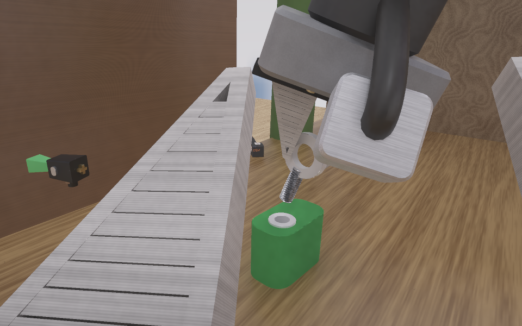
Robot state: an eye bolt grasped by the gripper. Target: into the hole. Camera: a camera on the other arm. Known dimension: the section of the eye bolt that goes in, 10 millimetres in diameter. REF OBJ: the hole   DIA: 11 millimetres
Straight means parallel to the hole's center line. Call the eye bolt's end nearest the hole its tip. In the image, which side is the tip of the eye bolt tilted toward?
Left
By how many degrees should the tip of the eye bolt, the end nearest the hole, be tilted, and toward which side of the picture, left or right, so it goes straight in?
18° to the right
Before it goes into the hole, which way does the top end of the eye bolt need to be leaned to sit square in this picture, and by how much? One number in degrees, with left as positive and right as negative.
18°
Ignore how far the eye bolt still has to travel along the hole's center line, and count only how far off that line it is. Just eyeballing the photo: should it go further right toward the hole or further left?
It should go further left.
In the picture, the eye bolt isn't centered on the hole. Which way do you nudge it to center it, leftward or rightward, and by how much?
Leftward, 1.7 mm
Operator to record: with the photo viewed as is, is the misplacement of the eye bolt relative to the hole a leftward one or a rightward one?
Rightward
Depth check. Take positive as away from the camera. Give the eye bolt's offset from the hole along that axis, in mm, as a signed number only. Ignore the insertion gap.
+3.4
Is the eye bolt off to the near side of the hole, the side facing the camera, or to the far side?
far
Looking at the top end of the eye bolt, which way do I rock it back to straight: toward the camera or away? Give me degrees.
Away from the camera, 7°
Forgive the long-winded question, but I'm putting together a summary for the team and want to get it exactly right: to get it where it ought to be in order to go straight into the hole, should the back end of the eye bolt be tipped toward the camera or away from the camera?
Away
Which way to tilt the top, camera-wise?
Away from the camera.
